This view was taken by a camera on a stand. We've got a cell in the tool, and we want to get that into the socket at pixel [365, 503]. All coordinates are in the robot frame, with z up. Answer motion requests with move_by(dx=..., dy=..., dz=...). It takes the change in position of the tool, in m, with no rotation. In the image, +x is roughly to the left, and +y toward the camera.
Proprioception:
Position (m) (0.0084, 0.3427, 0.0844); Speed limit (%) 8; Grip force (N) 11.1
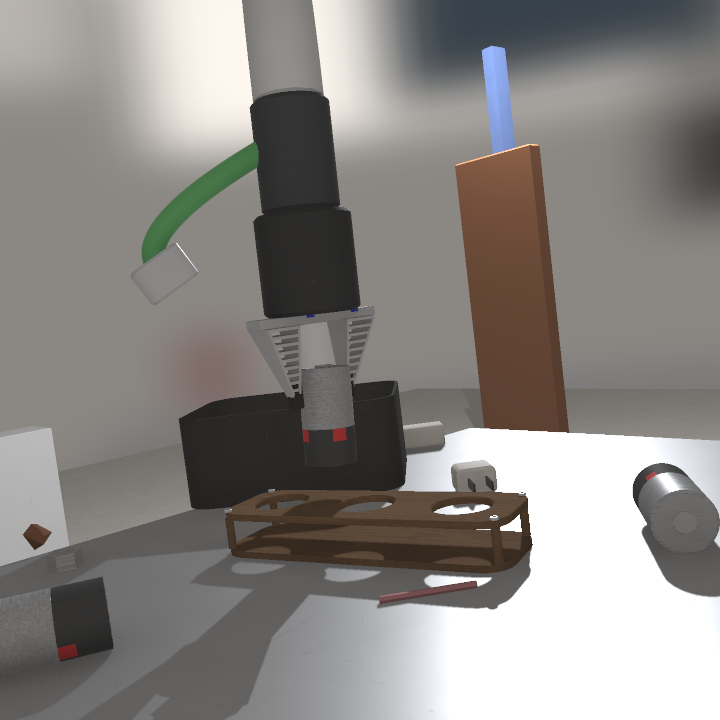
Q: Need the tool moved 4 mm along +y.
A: move_by(dx=0.0000, dy=0.0040, dz=0.0000)
